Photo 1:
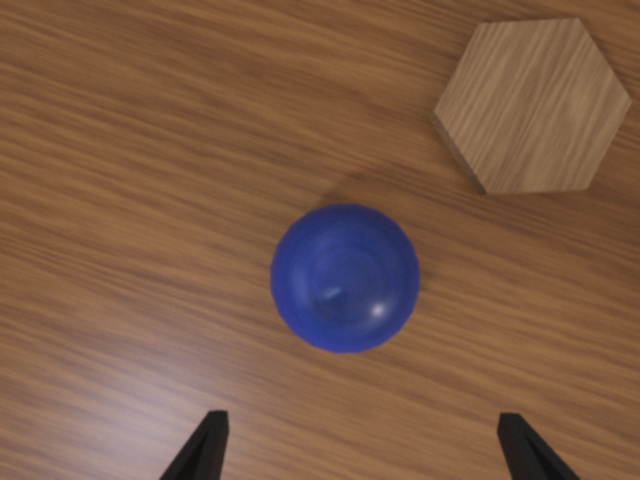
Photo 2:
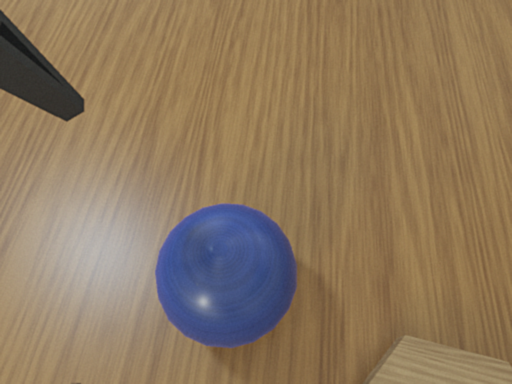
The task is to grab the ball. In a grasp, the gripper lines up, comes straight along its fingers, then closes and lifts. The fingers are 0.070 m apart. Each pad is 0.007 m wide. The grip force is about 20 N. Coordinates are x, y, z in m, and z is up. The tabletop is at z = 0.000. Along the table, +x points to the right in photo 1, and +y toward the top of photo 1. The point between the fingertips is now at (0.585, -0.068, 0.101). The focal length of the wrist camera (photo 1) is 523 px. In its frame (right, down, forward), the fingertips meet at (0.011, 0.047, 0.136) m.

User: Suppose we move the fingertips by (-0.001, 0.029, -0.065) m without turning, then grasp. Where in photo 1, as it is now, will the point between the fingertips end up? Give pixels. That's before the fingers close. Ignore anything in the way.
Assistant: (349, 286)

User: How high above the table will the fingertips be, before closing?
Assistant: 0.037 m

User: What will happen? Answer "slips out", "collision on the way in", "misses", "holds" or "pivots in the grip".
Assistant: holds

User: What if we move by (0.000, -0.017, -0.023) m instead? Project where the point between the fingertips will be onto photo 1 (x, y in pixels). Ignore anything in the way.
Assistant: (357, 452)

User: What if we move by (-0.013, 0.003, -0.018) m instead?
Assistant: (316, 388)

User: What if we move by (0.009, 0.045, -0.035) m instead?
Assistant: (383, 245)

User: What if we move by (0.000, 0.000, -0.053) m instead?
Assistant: (352, 370)

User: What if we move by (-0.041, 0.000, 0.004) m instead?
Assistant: (204, 425)
